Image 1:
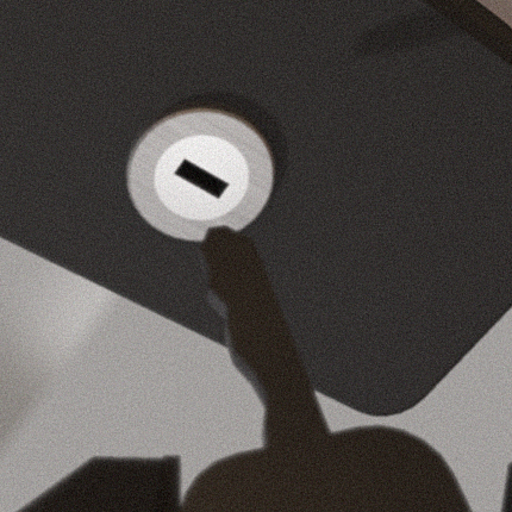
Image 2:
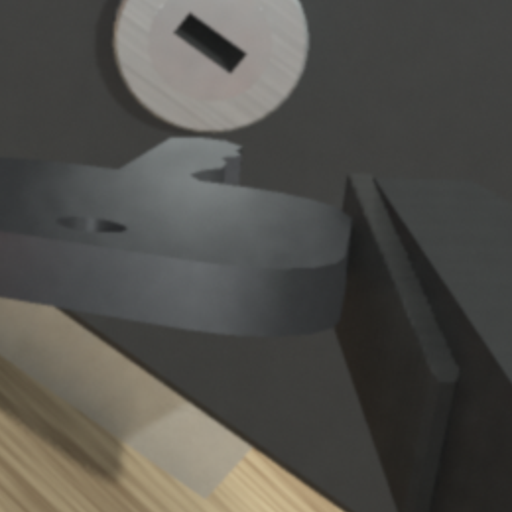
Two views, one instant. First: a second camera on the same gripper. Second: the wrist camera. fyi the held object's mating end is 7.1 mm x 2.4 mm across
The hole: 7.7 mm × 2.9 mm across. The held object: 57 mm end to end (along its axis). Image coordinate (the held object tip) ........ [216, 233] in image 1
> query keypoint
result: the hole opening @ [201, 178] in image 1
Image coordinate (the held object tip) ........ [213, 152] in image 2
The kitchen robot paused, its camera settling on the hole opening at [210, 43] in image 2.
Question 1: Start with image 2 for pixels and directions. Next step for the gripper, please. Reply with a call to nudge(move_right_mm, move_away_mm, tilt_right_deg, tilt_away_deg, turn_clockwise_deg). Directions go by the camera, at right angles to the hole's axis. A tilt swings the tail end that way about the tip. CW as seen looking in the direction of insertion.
nudge(1.0, -3.4, 8, 18, 33)
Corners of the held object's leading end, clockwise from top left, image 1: [208, 227], [225, 224], [224, 238], [207, 241]
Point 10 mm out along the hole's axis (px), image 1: [206, 213]
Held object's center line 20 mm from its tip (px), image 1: [266, 366]
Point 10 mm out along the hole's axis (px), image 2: [214, 75]
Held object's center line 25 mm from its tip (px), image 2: [168, 189]
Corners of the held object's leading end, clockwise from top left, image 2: [202, 138], [225, 141], [223, 167], [200, 164]
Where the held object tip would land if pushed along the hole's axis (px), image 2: [204, 74]
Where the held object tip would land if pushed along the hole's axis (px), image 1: [204, 155]
